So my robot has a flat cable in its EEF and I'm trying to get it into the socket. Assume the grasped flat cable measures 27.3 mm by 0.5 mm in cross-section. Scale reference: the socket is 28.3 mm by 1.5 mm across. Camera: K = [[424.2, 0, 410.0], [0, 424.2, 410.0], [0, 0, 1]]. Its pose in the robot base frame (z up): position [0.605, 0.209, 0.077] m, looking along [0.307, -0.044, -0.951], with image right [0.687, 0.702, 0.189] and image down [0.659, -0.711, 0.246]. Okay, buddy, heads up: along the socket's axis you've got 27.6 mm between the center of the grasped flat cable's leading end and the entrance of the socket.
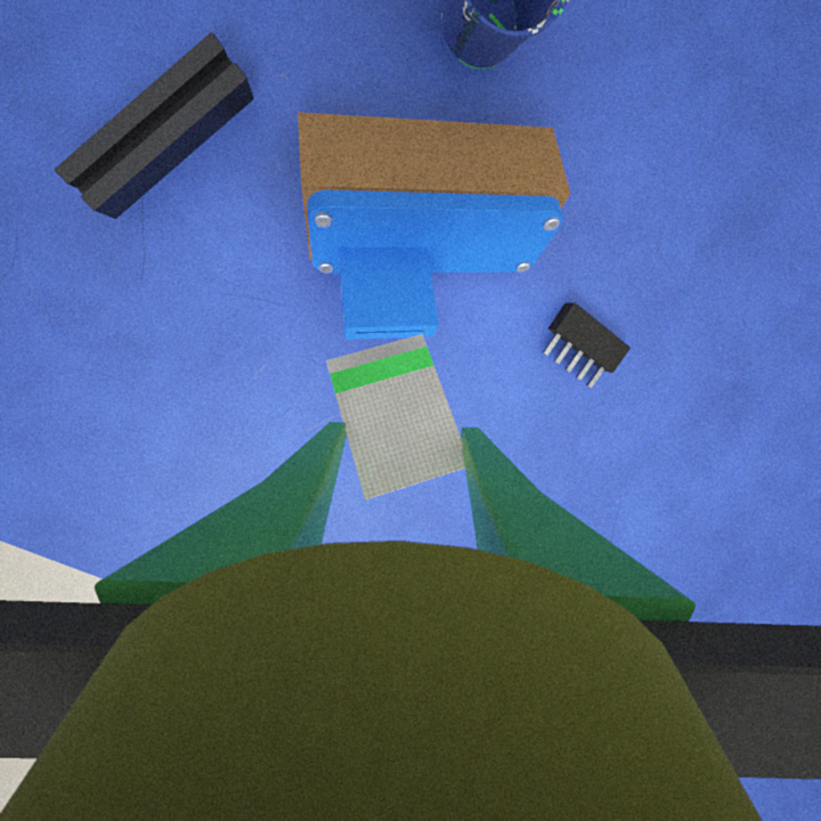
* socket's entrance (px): (391, 332)
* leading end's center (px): (374, 347)
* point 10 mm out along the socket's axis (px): (393, 355)
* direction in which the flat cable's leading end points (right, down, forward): [-0.30, -0.90, 0.31]
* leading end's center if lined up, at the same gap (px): (398, 398)
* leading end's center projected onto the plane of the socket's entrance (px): (366, 260)
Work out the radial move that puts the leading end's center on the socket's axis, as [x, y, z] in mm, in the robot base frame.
[25.5, -7.2, -38.2]
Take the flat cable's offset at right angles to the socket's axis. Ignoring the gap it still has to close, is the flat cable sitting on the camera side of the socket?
Yes
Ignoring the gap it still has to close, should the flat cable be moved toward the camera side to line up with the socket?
No
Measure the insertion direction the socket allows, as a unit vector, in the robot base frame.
[-0.62, 0.59, -0.52]
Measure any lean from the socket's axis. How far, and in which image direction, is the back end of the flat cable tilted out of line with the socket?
11° to the right
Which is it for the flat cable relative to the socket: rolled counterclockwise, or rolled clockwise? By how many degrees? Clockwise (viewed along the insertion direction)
counterclockwise, 8°
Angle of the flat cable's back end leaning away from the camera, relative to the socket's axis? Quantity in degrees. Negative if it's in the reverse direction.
-3
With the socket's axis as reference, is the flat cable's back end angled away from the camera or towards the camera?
towards
